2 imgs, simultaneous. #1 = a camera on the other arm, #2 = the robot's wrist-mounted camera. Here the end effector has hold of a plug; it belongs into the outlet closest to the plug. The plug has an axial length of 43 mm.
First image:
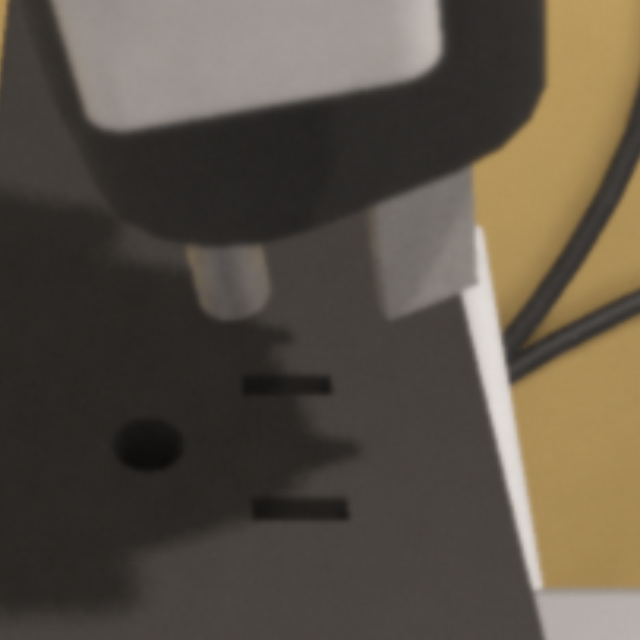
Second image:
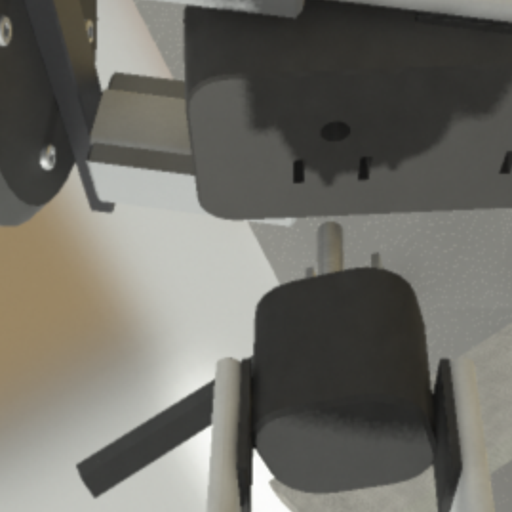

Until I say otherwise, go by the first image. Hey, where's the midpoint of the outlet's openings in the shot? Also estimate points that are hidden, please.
(225, 444)

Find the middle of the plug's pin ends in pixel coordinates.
(316, 266)

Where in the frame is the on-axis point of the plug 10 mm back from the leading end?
(297, 156)

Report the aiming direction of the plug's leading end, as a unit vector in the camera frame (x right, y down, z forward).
[0.21, 0.65, 0.73]

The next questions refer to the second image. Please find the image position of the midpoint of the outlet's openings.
(333, 152)

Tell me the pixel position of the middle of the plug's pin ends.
(338, 251)

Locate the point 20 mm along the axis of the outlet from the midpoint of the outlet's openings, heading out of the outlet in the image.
(342, 243)

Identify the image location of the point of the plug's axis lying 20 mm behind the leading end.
(341, 335)

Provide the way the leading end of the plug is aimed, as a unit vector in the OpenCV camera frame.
[0.00, -0.82, 0.57]

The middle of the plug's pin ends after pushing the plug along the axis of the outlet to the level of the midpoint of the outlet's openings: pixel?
(330, 170)

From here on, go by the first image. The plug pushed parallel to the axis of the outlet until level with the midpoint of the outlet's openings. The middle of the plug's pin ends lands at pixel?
(295, 447)

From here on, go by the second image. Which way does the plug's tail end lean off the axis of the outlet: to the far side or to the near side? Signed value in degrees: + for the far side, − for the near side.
-13

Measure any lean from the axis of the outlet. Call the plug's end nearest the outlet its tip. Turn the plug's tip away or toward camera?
toward

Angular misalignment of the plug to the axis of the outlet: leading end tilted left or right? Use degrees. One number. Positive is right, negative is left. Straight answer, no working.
3

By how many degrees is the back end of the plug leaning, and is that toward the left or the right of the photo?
3°, toward the left.

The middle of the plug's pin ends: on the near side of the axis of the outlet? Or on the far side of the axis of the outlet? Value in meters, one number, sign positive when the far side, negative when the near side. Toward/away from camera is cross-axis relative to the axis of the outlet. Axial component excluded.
0.005

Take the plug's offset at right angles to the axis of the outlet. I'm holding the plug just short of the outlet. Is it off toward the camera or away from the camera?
It's off away from the camera.

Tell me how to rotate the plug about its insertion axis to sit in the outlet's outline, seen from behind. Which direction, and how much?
Clockwise, 18 degrees

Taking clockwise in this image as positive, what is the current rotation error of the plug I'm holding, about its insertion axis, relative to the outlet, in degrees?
-18°
